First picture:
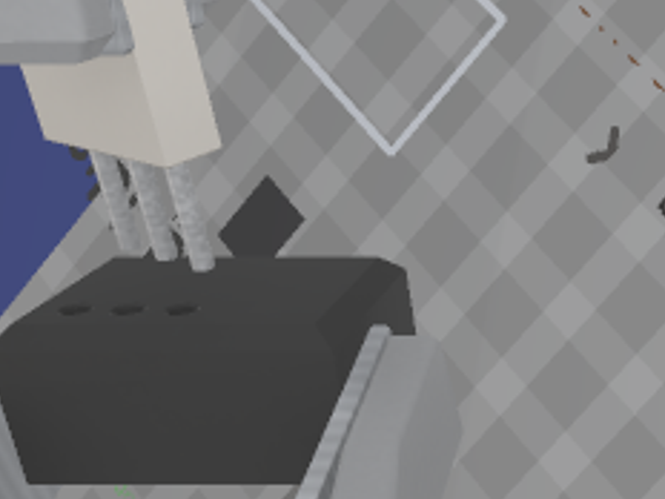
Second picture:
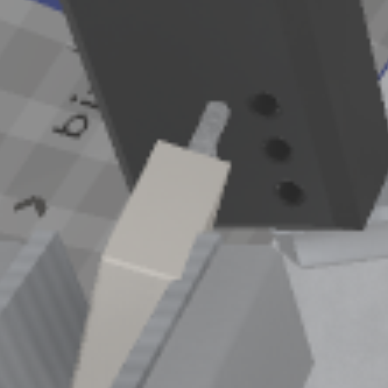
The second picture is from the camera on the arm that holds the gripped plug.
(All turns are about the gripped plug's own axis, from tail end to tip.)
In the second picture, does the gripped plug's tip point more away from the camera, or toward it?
Away
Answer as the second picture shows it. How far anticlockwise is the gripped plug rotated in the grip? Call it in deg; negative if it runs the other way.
-26
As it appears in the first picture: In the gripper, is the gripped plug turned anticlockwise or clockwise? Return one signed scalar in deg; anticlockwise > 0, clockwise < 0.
-26
